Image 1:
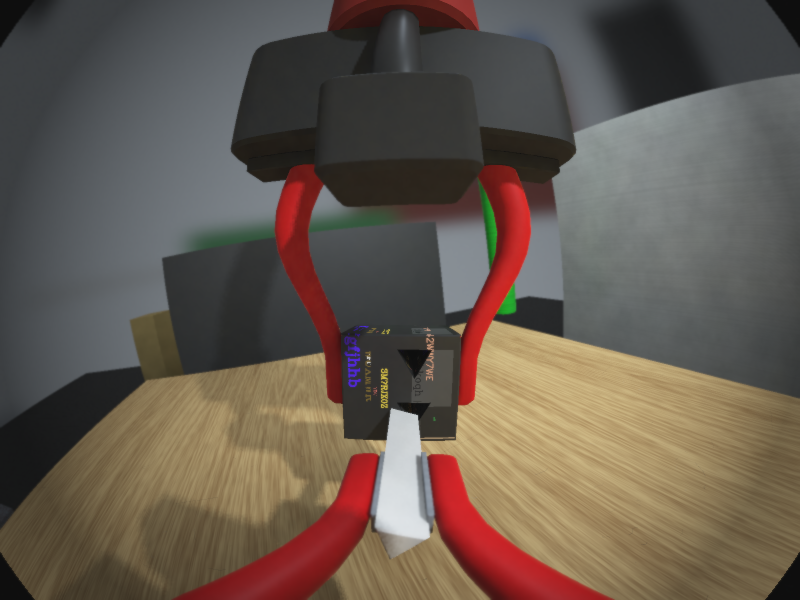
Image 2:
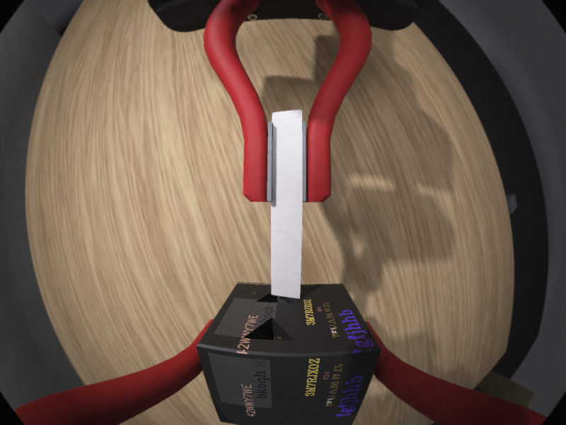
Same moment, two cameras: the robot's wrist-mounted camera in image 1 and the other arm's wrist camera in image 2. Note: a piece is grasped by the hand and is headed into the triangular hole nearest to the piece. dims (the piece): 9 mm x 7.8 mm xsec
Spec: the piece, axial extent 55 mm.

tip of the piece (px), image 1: [402, 418]
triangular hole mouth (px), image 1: [413, 411]
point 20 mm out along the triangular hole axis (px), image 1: [415, 439]
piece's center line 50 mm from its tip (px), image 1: [398, 523]
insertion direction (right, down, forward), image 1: [0.02, 0.00, 1.00]
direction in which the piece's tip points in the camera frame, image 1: [0.02, 0.00, 1.00]
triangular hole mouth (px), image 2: [275, 297]
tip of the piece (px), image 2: [287, 294]
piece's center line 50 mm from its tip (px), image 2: [289, 129]
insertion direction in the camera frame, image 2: [-0.01, 1.00, 0.06]
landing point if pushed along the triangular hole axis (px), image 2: [287, 294]
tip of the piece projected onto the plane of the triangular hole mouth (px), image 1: [402, 418]
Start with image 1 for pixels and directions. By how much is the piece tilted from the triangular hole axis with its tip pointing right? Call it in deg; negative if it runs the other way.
0
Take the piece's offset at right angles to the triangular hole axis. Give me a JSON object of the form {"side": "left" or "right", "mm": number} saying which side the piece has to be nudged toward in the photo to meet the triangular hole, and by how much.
{"side": "right", "mm": 4}
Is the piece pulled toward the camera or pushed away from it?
pushed
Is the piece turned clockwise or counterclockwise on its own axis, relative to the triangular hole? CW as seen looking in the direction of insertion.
clockwise
